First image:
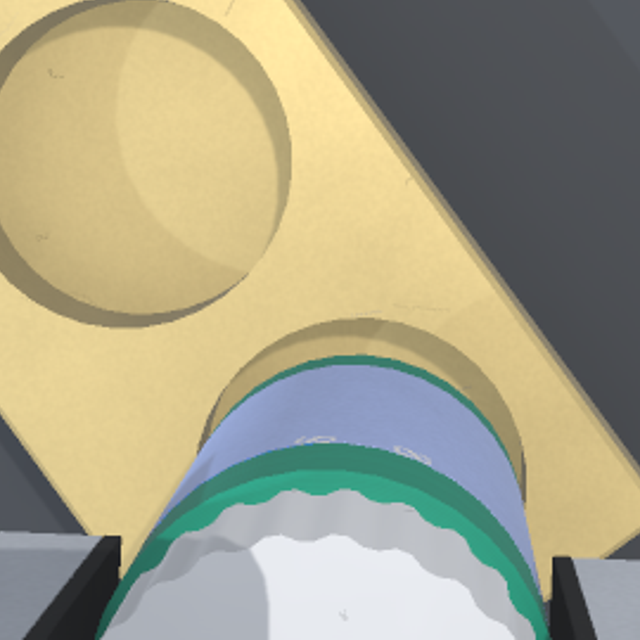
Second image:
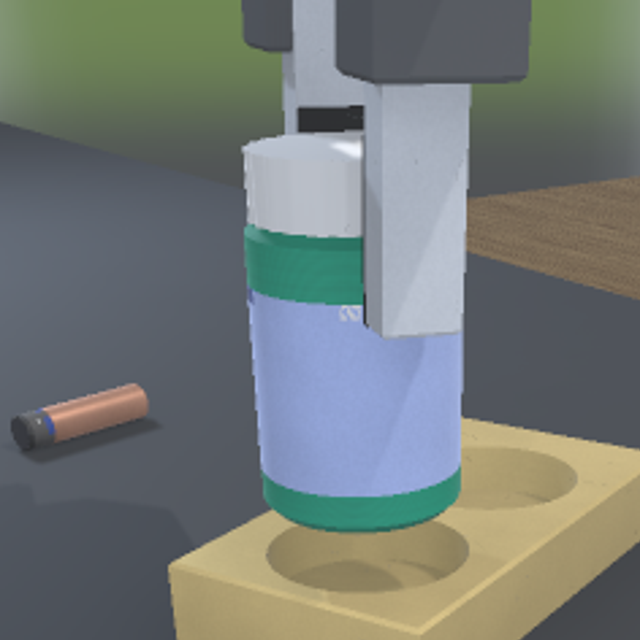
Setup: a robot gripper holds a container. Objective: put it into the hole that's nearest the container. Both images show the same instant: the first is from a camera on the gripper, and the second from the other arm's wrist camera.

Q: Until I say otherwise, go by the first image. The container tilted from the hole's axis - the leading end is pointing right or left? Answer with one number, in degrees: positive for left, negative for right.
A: 0
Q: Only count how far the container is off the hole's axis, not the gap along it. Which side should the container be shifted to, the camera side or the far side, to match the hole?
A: The camera side, 0.8 mm.
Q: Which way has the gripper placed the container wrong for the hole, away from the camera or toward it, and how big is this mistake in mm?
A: Away from the camera, 0.8 mm.
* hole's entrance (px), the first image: (360, 484)
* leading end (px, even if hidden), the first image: (355, 518)
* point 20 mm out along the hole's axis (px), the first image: (351, 533)
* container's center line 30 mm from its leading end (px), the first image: (339, 608)
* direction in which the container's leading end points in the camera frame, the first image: [-0.01, 0.00, 1.00]
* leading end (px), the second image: (362, 499)
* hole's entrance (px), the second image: (368, 550)
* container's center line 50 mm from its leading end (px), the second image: (354, 244)
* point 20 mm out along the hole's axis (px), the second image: (365, 459)
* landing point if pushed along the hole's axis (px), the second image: (364, 550)
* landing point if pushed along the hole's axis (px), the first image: (360, 491)
